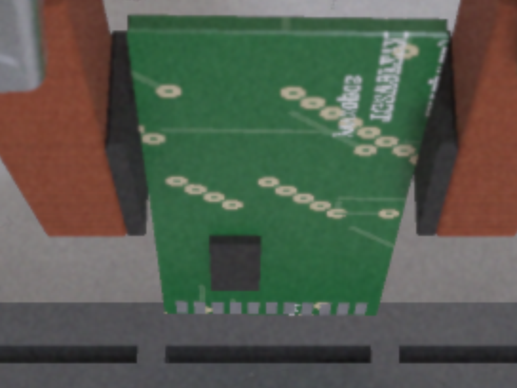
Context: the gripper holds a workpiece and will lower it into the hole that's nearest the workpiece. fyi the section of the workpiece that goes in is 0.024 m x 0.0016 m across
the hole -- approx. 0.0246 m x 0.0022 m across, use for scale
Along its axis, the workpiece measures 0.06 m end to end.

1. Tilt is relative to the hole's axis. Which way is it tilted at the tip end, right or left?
left
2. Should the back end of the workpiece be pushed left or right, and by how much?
Left, 2°
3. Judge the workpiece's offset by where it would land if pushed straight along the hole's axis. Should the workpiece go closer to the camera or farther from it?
Closer
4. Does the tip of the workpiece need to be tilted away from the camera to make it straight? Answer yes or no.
yes
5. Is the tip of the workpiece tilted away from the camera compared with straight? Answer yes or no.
no
